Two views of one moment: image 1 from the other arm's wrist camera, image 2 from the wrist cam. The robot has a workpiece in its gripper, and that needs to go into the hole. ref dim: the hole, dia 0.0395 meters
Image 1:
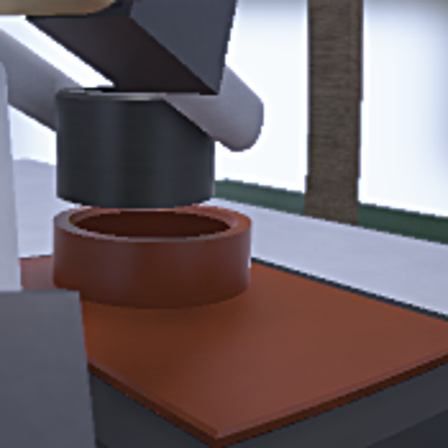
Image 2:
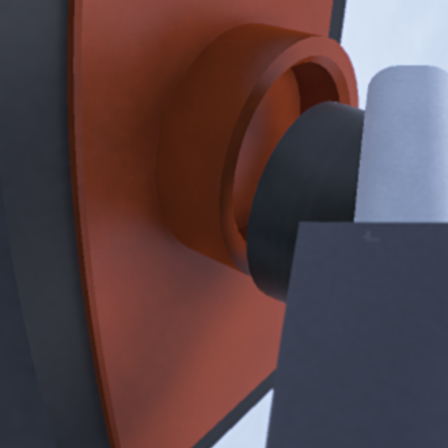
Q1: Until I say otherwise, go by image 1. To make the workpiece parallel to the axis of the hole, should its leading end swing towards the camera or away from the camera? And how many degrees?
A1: 1° towards

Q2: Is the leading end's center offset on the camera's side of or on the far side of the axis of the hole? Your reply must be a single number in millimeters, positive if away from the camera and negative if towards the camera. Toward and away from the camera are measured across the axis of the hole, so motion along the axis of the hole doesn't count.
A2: -8

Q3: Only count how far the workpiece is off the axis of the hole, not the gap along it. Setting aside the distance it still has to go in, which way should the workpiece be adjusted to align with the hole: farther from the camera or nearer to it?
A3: Farther
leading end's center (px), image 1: (135, 193)
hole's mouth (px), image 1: (152, 219)
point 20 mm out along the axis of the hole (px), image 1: (154, 139)
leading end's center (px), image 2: (309, 201)
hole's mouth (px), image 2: (299, 160)
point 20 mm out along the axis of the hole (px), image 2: (387, 188)
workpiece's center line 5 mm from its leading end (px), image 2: (331, 209)
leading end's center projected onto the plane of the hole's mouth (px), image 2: (274, 189)
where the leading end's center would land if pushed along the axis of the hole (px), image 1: (134, 225)

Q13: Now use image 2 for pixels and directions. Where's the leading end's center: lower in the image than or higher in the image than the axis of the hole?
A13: lower

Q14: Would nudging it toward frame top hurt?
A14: No

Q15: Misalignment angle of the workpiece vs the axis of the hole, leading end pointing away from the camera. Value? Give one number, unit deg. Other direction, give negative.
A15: 0
